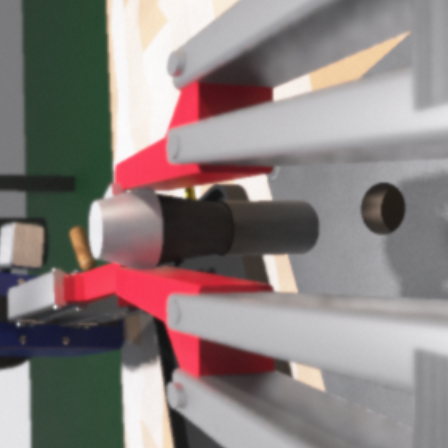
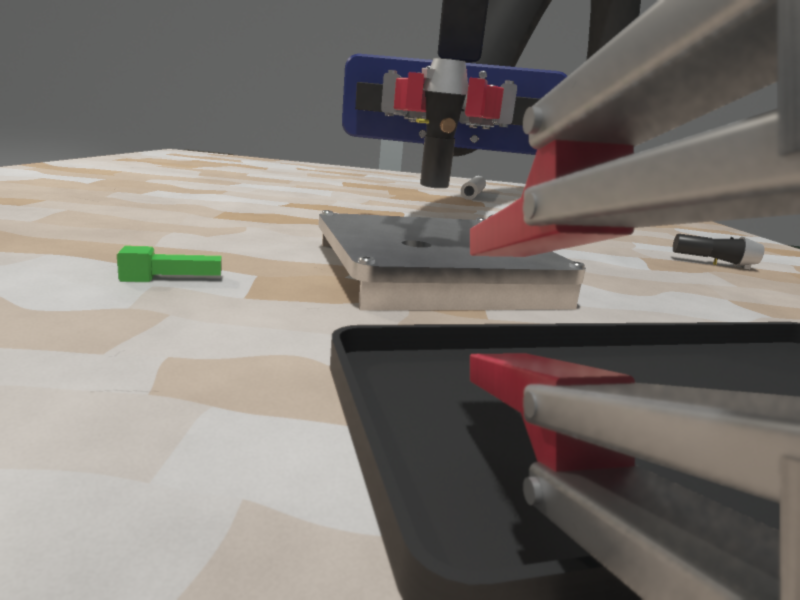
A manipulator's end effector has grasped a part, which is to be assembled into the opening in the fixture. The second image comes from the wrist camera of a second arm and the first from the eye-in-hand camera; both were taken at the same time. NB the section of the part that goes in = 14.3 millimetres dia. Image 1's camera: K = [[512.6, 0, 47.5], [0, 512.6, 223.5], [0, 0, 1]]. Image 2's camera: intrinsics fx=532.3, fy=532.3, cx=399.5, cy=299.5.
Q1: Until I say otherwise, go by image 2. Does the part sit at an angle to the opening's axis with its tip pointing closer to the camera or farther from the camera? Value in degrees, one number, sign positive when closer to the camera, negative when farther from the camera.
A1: -4
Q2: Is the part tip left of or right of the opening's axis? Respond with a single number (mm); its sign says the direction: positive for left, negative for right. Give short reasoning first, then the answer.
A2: Tip at [434, 185], opening at [416, 243]
Gap along the axis ≈ 28.7 mm
Pushed straight in, it lands at [427, 243]
Its miss has a component of 10.9 px right
Scale that way ≈ 2.0 px/mm
Offset = 10.9 / 2.0 = 5.4 mm
Final answer: -5.4
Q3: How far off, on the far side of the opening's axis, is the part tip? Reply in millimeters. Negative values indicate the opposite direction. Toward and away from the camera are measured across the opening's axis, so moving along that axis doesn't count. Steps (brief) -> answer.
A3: Image 2: tip at [434, 185], opening at [416, 243]
Image 1: tip at [302, 227], opening at [382, 208]
Let g be the gap along the axis, d the offset away from image 2's camera, and s the offset to the right in image 2
s ≈ 5.5 mm
In image 2 it looks 28.8 mm out along the axis: 0.98 g + 0.21 d = 28.8
In image 1 it looks 17.4 mm out along the axis: 0.71 g - 0.7 d - 0.07 s = 17.4
Solving: g = 28.6 mm, d = 3.6 mm
Final answer: 3.6
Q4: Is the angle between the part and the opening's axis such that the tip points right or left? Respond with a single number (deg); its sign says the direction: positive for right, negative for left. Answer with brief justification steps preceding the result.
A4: Tip at [434, 185]
50 mm back along its center line: [447, 74]
If it were straight, that would be at [446, 74]
The difference has a component of 0.7 px right
At about 2.21 px/mm, that's 0.7 / 2.21 = 0.3 mm
Its back end leans asin(0.3 / 50) = 0° that way
Final answer: 0
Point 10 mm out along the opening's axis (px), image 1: [351, 208]
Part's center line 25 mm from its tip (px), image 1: [212, 228]
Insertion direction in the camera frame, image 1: [0.98, 0.00, 0.21]
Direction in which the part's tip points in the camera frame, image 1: [0.99, -0.01, 0.14]
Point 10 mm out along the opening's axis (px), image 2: [418, 224]
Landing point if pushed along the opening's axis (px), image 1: [394, 227]
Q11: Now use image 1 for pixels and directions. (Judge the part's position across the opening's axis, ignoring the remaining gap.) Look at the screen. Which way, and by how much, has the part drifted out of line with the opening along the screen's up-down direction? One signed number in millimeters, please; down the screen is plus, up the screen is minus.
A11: +5.1 mm
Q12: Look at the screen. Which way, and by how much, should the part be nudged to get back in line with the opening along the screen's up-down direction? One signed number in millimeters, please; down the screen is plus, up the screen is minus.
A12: -5.1 mm
